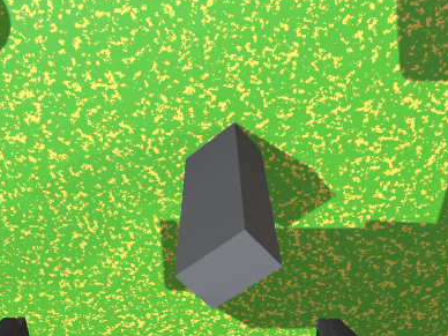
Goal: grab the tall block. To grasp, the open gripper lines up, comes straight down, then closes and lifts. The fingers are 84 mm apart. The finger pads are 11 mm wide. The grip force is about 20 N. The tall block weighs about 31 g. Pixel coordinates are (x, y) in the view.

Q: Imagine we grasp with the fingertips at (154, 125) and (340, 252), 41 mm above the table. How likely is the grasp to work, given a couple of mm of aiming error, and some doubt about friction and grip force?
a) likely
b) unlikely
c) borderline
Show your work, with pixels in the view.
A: Way in: clear.
The fingers overlap it by 31 mm from their tips.
Width at the pads: 18 mm
Once gripped, the pads press on it about 5° from head-on.
Weight: about 31 g
Center of mass: (225, 202), 12 mm horizontally from the middle of where it's gripped
The pads can hold that.
Answer: a
